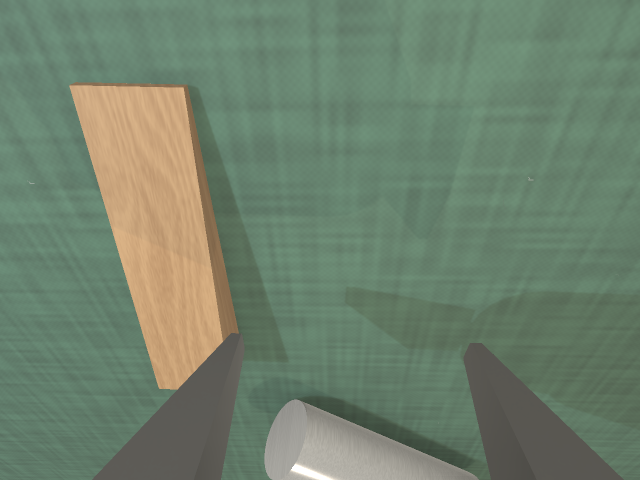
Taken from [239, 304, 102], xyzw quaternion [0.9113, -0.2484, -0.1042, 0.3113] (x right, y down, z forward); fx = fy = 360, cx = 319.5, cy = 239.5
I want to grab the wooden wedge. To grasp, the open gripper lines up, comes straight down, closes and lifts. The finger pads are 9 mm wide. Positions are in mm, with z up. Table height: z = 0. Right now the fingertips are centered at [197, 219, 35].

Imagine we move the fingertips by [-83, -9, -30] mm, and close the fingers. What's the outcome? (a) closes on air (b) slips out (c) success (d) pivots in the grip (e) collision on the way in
c

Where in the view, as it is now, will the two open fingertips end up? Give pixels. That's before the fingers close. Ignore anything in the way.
[129, 349] and [276, 355]
